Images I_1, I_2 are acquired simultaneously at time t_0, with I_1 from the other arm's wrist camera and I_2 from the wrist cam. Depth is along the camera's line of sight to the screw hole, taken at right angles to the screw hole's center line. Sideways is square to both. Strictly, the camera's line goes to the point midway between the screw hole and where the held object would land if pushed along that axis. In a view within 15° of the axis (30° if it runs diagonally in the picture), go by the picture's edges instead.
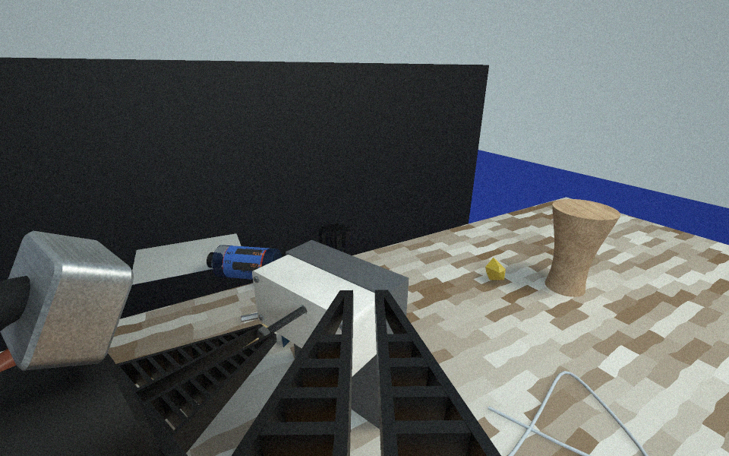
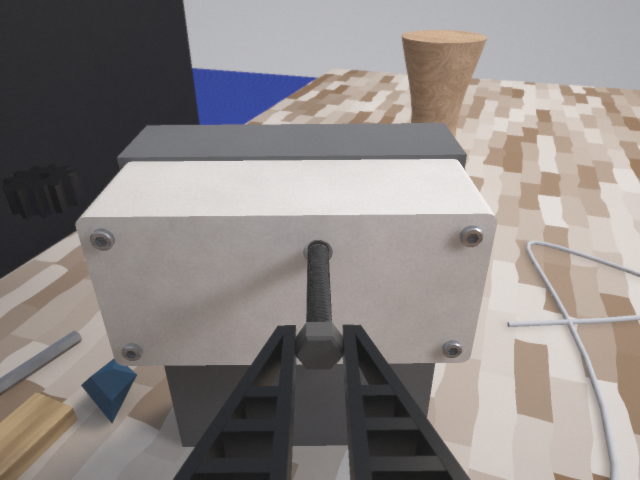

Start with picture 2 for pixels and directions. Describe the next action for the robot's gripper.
It's lined up and straight, so push it straight in.

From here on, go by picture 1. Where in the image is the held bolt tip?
(303, 309)

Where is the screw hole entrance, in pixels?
(303, 309)

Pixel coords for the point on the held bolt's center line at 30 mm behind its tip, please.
(265, 333)

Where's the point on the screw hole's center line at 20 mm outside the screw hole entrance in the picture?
(279, 324)

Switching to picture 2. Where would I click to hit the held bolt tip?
(318, 252)

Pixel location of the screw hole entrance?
(318, 252)

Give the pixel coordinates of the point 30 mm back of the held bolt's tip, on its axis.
(319, 340)

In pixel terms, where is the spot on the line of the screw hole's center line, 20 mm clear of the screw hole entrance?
(318, 306)

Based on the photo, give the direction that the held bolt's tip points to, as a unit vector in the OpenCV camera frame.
[-0.01, -0.51, 0.86]

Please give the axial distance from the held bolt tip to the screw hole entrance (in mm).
0.2 mm

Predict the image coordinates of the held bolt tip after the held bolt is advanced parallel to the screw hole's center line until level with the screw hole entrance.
(318, 252)

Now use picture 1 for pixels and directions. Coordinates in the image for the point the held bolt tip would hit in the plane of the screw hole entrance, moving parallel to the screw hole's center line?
(303, 309)

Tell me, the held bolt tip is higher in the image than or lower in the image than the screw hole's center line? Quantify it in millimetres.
Higher, 0.1 mm
